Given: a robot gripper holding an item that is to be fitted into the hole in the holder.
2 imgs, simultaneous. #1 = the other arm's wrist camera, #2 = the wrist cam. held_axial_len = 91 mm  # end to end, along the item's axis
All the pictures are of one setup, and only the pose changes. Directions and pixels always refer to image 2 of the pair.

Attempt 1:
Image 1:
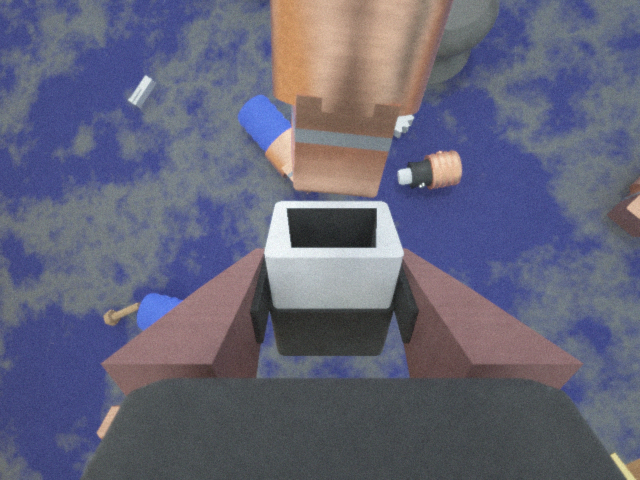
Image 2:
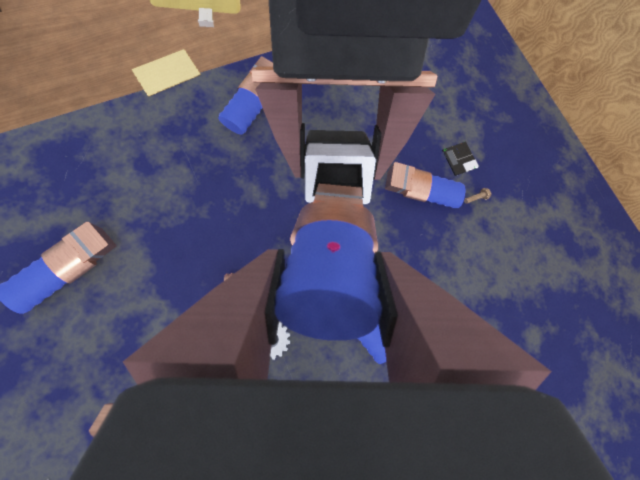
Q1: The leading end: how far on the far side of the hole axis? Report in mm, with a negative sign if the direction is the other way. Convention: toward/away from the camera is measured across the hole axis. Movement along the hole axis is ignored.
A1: 6
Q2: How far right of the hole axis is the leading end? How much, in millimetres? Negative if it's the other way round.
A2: -2
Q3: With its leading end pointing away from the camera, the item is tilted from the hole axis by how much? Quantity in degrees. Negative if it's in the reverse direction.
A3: 5
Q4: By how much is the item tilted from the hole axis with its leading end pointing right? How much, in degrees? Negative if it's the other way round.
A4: 4
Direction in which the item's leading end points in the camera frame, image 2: [0.10, -0.50, 0.86]
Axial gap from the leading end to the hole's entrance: 14 mm

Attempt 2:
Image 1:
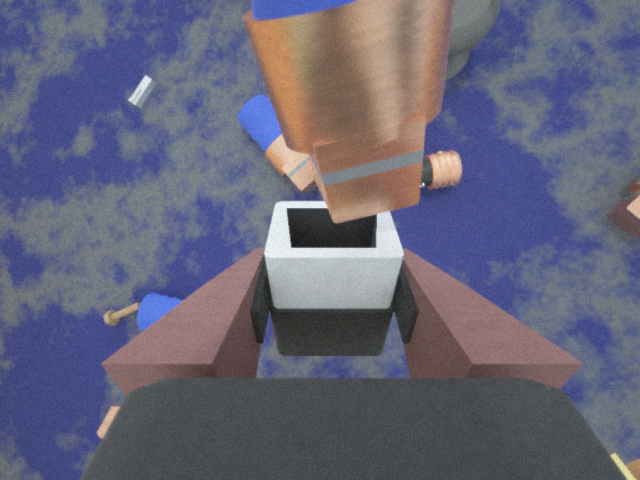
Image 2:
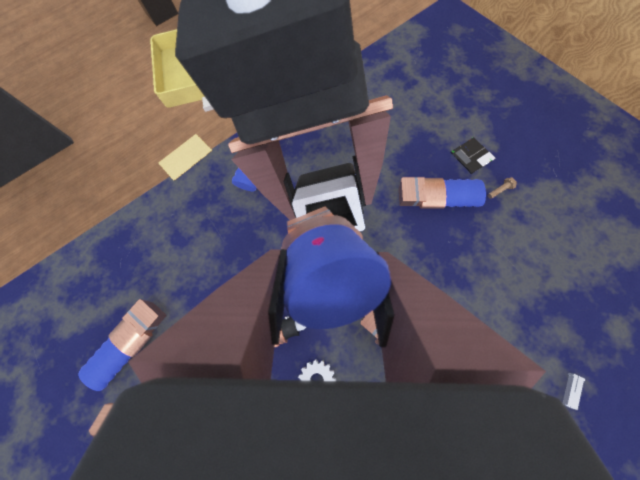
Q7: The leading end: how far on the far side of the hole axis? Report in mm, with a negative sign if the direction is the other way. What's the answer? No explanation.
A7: 4
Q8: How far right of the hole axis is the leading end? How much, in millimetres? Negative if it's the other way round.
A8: -10
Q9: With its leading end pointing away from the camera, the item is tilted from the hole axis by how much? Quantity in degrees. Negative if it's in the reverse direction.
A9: 15
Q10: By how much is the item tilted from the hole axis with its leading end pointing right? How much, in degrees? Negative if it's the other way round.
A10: -8
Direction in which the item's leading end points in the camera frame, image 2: [-0.11, -0.25, 0.96]
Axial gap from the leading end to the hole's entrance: 12 mm
